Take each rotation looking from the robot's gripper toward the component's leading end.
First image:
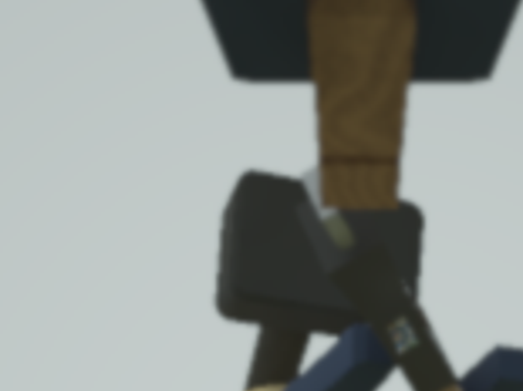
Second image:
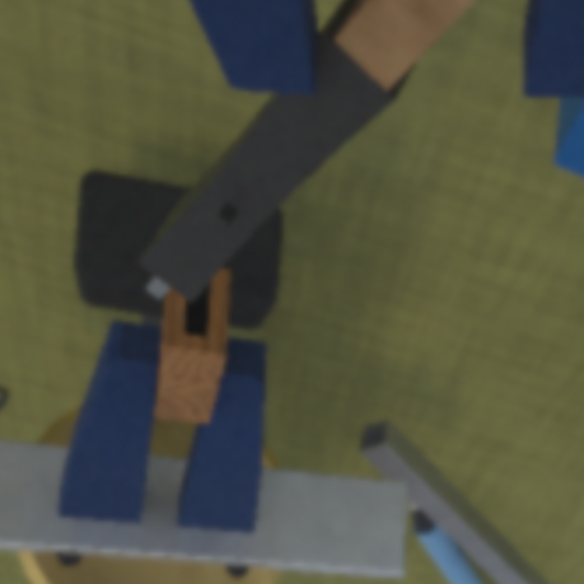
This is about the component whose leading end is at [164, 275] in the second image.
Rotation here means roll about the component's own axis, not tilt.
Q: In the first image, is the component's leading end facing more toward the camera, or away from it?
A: Toward

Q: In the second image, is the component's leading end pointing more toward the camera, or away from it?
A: Away

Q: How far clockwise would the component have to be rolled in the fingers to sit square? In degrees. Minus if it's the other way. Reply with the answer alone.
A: -24

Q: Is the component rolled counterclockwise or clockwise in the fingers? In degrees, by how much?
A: Clockwise, 24°
